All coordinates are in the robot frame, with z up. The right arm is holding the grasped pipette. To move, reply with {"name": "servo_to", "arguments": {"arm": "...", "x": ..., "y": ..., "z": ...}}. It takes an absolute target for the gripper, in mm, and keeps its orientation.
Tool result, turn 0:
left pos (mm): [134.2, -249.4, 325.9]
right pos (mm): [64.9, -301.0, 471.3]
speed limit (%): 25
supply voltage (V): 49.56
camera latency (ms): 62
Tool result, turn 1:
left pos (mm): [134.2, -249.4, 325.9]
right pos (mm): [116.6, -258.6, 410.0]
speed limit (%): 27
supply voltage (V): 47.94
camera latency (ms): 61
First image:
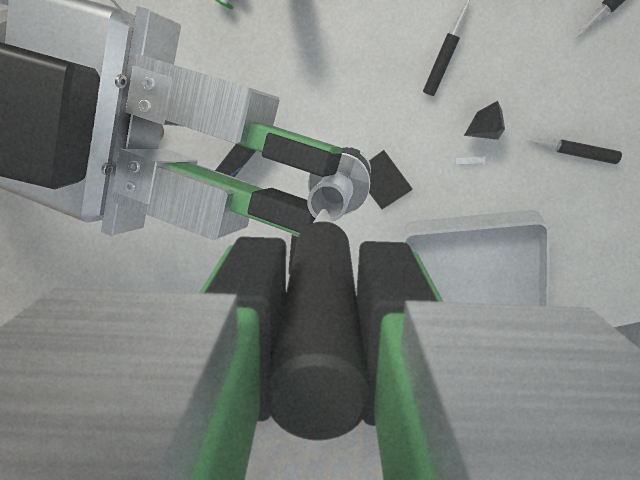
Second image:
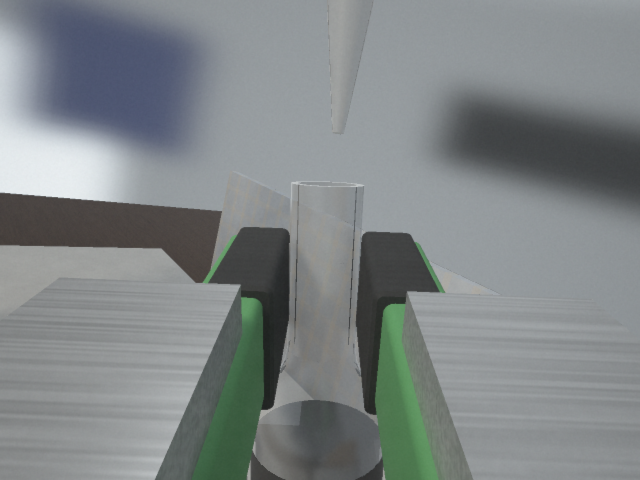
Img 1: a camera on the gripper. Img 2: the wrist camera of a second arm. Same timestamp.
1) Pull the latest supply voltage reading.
47.94 V

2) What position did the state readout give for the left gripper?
[134.2, -249.4, 325.9]
